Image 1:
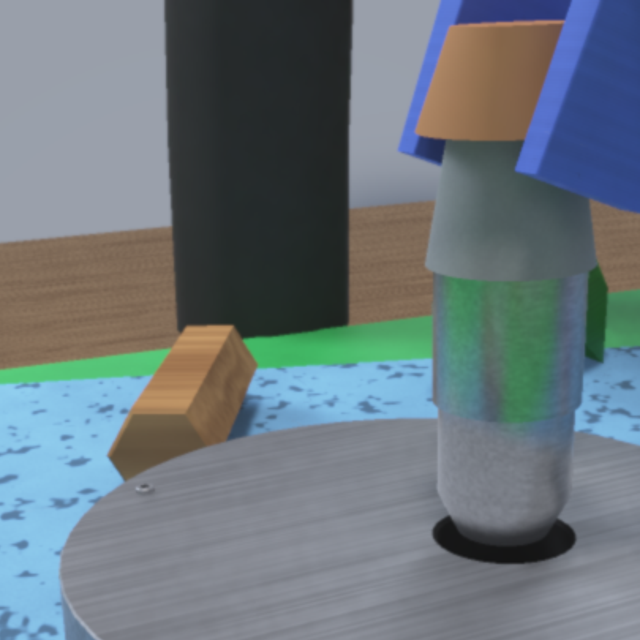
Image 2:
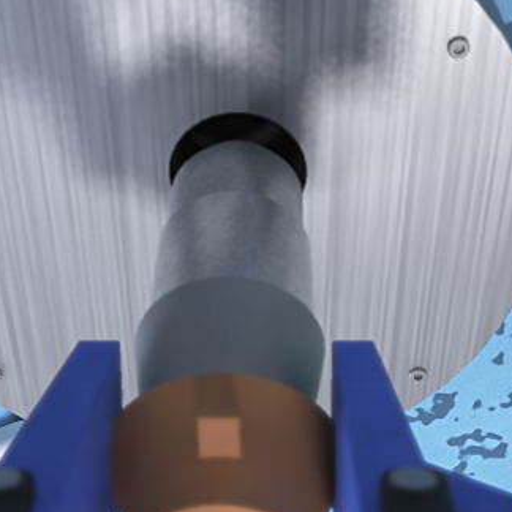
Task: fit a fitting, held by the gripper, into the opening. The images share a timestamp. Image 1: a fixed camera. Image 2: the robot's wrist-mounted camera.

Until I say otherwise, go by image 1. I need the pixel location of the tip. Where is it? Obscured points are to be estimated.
[502, 527]
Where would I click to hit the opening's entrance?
[503, 534]
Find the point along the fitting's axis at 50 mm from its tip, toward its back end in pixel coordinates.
[509, 269]
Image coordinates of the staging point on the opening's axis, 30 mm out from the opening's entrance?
[507, 384]
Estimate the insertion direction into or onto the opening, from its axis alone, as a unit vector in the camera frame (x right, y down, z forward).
[0.04, 0.94, 0.34]
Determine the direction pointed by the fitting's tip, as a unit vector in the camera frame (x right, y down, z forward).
[0.04, 0.94, 0.34]
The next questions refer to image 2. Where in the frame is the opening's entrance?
[238, 173]
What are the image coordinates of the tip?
[237, 178]
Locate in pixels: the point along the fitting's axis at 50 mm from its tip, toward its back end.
[230, 347]
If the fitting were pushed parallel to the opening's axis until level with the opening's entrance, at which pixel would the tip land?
[238, 174]
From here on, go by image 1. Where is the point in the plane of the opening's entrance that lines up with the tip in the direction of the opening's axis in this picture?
[502, 534]
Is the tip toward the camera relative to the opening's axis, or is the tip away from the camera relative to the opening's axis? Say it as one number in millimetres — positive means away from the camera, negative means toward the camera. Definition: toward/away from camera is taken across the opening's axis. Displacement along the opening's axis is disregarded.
0
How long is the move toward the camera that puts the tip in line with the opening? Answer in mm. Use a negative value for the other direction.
0
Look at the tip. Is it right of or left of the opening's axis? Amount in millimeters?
0 mm
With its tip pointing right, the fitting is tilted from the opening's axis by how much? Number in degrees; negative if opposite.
0
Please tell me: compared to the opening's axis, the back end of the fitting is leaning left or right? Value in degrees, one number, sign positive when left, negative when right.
0
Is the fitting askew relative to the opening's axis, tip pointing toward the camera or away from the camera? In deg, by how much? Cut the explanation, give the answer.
0°
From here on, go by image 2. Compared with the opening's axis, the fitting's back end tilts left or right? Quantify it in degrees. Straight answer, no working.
0°
